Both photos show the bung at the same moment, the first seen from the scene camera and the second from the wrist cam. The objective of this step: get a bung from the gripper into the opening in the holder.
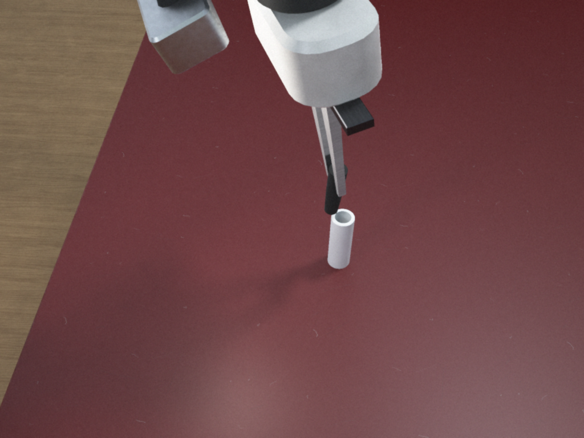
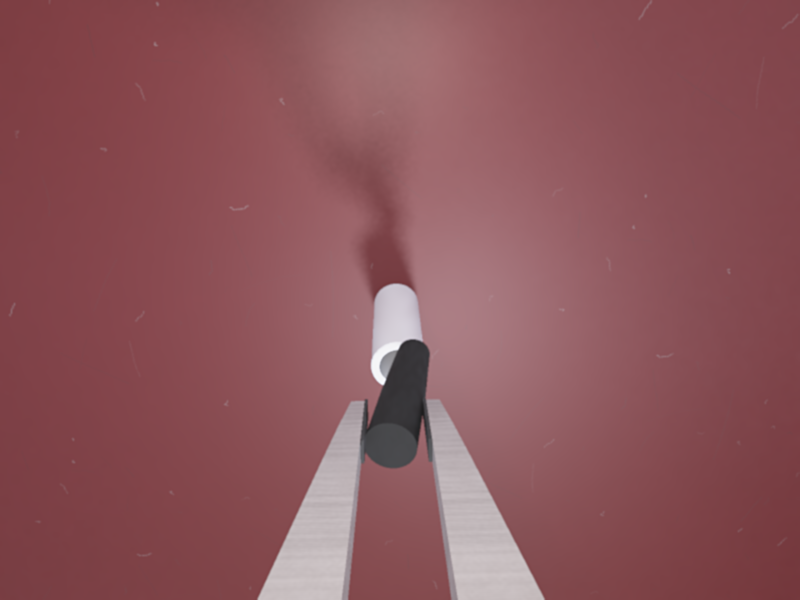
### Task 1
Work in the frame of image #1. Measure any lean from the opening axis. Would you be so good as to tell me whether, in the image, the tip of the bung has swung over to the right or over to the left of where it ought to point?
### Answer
It has swung 3° over to the left.

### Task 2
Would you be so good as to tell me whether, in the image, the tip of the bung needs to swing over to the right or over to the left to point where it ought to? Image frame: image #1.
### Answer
It needs to swing 3° over to the right.

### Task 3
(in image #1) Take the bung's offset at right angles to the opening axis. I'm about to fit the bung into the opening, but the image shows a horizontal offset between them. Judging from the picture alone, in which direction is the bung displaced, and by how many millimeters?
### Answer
Left, 9 mm.

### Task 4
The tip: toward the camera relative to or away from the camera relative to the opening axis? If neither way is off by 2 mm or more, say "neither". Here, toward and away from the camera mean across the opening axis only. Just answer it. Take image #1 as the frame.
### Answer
neither

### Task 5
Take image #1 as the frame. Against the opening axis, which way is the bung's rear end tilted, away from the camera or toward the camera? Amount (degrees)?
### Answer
Toward, 8°

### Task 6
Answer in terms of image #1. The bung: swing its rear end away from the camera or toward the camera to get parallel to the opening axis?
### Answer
Away
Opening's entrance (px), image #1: (343, 217)
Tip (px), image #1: (331, 209)
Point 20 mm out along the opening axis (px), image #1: (345, 197)
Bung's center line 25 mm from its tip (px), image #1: (334, 188)
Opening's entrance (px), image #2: (398, 366)
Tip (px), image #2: (413, 353)
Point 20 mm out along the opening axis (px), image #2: (399, 401)
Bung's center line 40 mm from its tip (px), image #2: (394, 431)
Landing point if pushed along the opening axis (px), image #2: (412, 344)
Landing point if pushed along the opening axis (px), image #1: (330, 215)
